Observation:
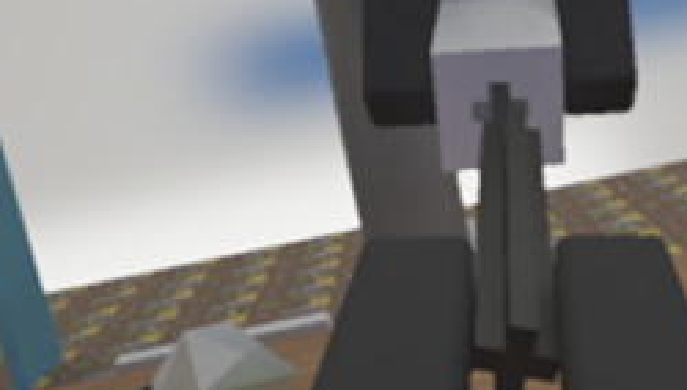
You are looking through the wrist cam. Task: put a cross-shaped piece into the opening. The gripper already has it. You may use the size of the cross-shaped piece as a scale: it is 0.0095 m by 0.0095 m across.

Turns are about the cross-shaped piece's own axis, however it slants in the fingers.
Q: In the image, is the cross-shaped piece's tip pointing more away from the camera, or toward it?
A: Away
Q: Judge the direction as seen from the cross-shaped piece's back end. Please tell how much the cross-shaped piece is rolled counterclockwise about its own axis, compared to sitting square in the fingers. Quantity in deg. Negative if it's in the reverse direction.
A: -12
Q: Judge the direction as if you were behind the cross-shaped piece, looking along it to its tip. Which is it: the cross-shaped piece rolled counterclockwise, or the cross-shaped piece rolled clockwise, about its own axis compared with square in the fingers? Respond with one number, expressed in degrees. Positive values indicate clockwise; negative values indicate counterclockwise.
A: 12
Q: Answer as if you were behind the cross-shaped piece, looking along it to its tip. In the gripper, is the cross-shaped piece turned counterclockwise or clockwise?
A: Clockwise
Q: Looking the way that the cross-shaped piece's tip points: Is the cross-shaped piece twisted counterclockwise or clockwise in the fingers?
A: Clockwise
